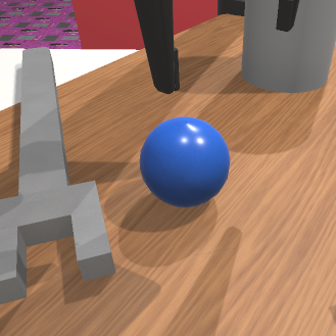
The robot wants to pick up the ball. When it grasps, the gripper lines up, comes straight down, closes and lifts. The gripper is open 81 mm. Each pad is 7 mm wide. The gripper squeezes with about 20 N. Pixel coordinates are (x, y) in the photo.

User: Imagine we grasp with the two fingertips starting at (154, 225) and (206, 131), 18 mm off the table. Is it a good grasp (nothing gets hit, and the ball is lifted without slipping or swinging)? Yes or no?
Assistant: Yes
